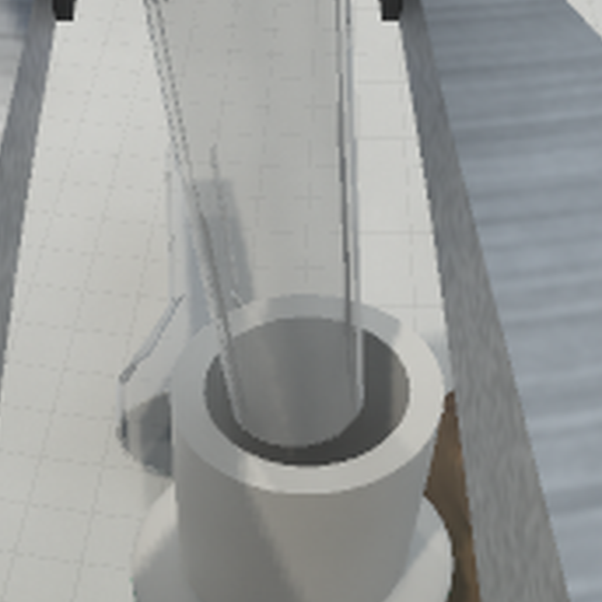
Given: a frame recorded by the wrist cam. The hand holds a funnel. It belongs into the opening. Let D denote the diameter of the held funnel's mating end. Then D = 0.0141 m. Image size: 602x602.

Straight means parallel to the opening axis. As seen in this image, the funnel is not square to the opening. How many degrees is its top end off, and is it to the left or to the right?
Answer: 6.3 degrees, to the left
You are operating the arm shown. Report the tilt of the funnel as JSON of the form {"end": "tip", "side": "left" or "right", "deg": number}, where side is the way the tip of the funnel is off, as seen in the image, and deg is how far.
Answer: {"end": "tip", "side": "right", "deg": 6.3}
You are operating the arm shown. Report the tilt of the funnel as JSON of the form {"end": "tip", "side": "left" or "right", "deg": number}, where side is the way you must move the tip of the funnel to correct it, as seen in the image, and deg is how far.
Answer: {"end": "tip", "side": "left", "deg": 6.3}
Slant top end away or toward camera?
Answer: toward
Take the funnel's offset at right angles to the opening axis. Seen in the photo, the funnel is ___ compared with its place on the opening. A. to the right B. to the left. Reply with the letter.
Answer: B
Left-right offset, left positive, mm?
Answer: 0.8 mm
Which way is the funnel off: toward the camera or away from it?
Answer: Toward the camera, 3.5 mm.
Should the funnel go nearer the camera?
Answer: No
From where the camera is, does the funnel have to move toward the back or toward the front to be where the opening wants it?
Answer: back
